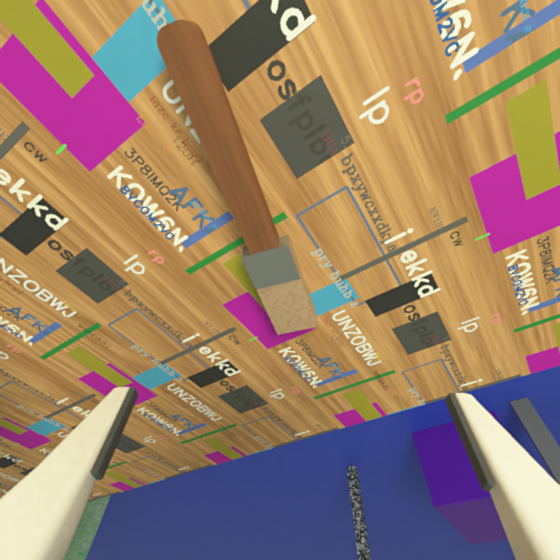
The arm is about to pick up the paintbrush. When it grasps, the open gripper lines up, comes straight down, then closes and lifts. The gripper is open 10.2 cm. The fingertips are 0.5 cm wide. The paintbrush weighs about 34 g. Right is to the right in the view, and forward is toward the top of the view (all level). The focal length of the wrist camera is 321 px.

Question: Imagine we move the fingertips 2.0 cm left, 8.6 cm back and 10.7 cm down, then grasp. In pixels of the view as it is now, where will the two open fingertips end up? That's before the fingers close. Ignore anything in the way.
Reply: (195, 333) and (329, 334)

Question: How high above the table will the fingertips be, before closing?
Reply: 0.6 cm

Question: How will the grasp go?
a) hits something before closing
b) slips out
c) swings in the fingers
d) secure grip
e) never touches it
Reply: e

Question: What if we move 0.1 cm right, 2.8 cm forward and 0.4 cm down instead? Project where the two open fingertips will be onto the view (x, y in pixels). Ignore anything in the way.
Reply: (120, 322) and (473, 326)
